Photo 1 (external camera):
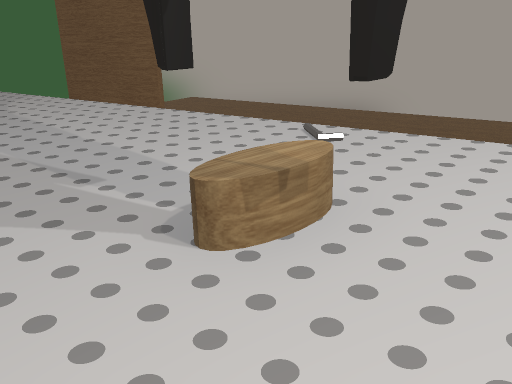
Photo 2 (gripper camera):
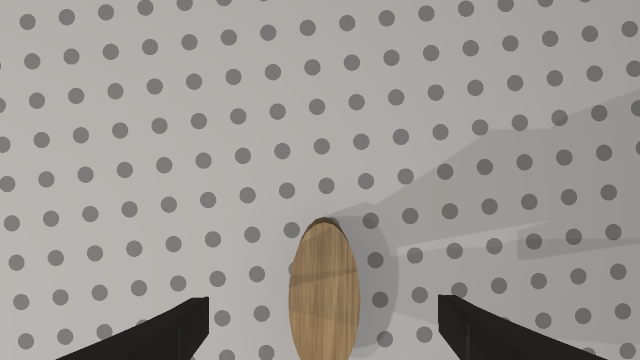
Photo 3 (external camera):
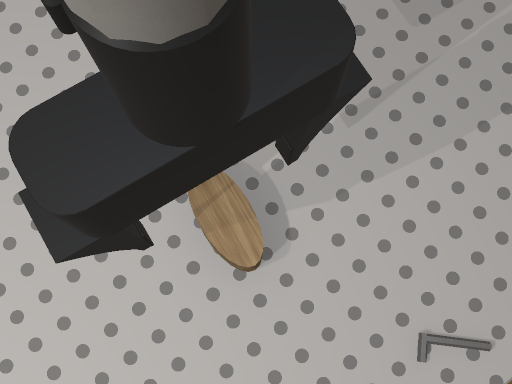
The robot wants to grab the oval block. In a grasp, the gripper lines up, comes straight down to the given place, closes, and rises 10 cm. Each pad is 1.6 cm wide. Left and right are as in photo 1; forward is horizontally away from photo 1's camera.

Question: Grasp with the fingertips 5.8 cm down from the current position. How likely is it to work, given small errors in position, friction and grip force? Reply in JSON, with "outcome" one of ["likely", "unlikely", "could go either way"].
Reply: {"outcome": "likely"}
